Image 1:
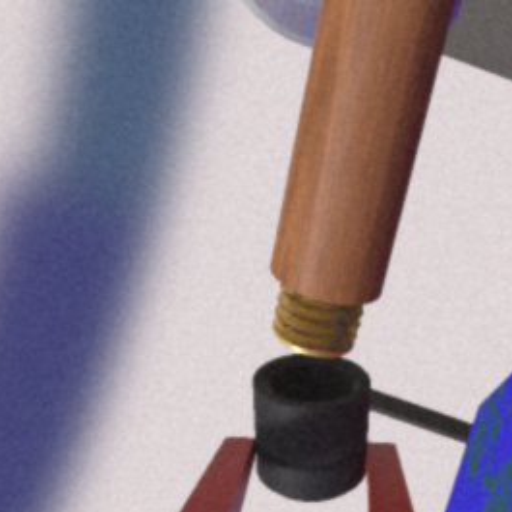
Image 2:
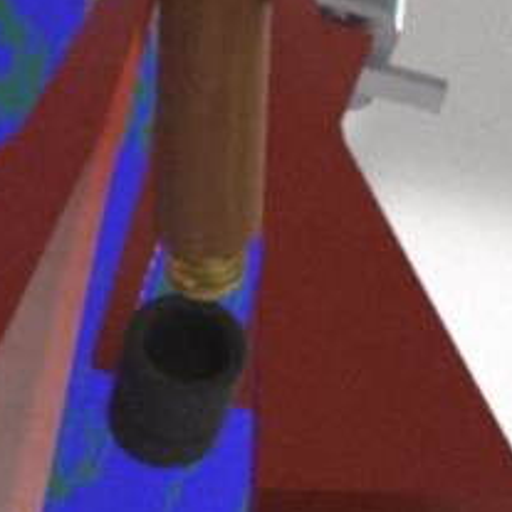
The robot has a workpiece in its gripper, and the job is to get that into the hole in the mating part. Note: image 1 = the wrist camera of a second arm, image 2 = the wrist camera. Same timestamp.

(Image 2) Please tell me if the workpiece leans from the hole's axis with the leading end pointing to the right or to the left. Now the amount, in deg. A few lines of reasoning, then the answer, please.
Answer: Leading end at (205,271)
50 mm back along its center line: (213,44)
If it were straight, that would be at (268,61)
The difference has a component of 58.1 px to the left
At about 5.96 px/mm, that's 58.1 / 5.96 = 9.7 mm
Its back end leans asin(9.7 / 50) = 11° that way, so its leading end points to the right
=> Right, 11 degrees
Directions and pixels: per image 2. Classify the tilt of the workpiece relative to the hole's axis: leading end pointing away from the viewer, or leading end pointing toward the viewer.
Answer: Toward
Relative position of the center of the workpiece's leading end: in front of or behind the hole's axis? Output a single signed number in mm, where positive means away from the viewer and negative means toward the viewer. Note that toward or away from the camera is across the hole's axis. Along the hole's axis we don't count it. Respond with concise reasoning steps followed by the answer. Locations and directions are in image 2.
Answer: Image 2: leading end at (205,271), hole at (188,339)
Image 1: leading end at (313,337), hole at (312,377)
Let g be the gap along the axis, d the offset away from image 2's camera, and s the offset to the right in image 2
s ≈ -0.7 mm
In image 2 it looks 12.6 mm out along the axis: 0.65 g + 0.76 d = 12.6
In image 1 it looks 7.4 mm out along the axis: 0.89 g - 0.46 d + 0.04 s = 7.4
Solving: g = 11.7 mm, d = 6.5 mm
=> +6.5
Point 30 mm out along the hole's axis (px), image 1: (312,228)
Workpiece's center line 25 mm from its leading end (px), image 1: (342,206)
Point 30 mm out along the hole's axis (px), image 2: (223,226)
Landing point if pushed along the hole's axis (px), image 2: (192,313)
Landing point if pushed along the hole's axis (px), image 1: (313,393)
